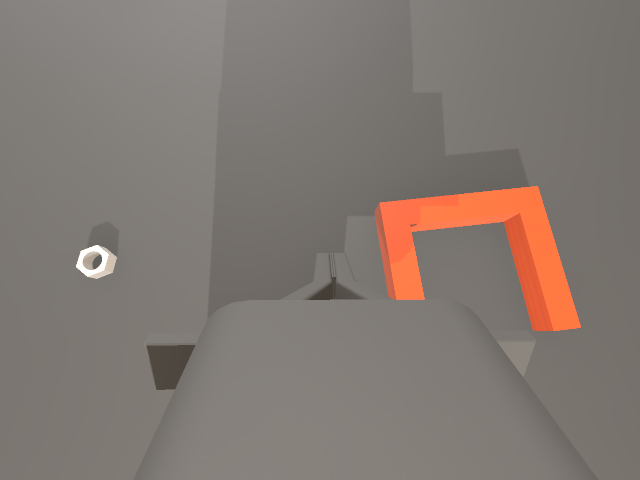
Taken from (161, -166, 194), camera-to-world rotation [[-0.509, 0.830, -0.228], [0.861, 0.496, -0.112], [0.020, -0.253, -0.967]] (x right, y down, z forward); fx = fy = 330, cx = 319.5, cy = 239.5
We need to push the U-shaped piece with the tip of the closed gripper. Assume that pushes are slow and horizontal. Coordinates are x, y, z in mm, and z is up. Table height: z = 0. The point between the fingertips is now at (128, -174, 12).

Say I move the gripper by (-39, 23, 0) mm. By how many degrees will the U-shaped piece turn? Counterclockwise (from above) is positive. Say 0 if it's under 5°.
-7
